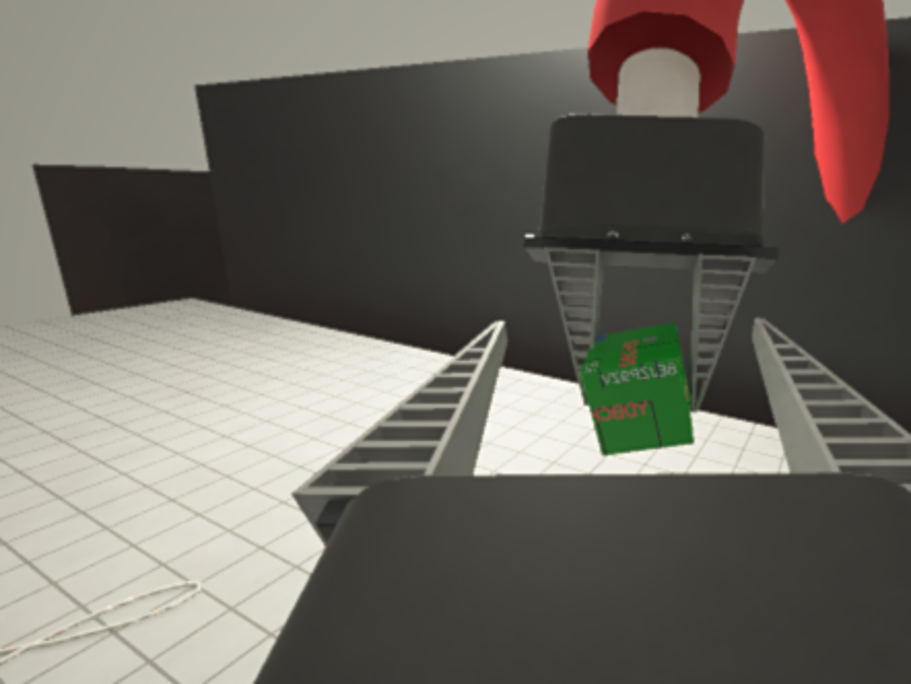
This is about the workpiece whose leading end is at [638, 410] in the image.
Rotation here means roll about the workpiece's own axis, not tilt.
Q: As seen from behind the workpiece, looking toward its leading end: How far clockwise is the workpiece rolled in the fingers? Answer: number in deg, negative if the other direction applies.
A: +13.9
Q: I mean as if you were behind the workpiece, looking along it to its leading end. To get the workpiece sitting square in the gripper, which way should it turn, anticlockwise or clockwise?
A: anticlockwise
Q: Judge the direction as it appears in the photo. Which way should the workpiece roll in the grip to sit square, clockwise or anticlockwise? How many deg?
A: clockwise, 13.9°
